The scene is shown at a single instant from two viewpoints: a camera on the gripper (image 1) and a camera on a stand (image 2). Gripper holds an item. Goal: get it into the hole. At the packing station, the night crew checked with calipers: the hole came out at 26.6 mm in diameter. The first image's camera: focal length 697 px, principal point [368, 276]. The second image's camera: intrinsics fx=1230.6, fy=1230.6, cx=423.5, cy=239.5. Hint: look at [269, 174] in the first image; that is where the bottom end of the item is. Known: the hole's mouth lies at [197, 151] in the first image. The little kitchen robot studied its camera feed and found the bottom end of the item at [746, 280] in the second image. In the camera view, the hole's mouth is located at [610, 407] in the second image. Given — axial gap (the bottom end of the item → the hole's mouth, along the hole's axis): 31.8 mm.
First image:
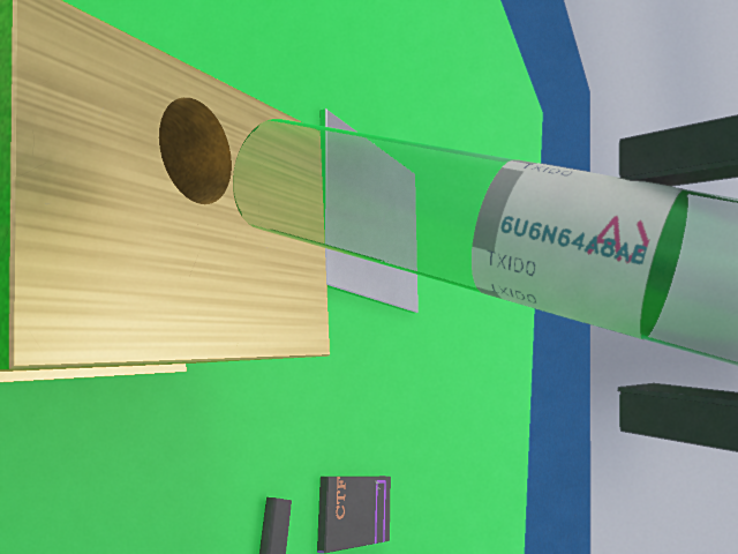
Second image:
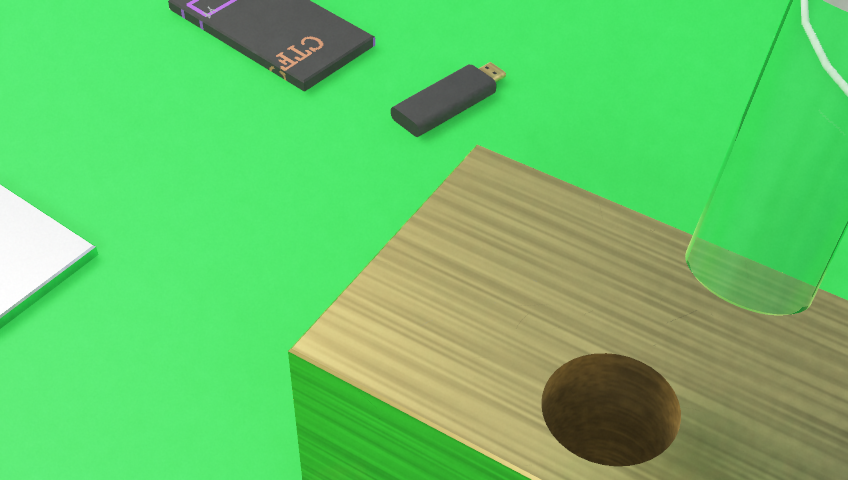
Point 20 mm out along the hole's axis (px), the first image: [263, 136]
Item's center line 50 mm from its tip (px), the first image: [489, 225]
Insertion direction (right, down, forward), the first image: [-0.89, 0.10, 0.45]
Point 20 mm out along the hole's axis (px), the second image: [624, 341]
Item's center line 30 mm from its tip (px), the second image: [813, 129]
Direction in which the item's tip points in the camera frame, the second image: [-0.24, 0.84, 0.49]
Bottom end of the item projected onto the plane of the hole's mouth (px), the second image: [714, 390]
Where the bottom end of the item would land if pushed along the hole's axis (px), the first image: [154, 197]
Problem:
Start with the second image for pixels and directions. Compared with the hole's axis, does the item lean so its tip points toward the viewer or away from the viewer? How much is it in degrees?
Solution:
Toward, 19 degrees
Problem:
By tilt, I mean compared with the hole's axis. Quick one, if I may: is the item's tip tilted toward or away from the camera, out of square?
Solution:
Toward
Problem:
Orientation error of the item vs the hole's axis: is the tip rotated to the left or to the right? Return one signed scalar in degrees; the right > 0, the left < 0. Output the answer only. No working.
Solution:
-8
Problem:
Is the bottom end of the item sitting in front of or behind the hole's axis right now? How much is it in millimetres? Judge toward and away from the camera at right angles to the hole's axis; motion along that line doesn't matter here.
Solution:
Behind, 10 mm
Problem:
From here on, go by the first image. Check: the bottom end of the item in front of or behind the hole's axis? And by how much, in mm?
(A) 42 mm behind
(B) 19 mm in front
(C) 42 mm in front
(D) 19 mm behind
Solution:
B
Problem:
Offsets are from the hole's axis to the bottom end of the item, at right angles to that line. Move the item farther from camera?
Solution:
Yes
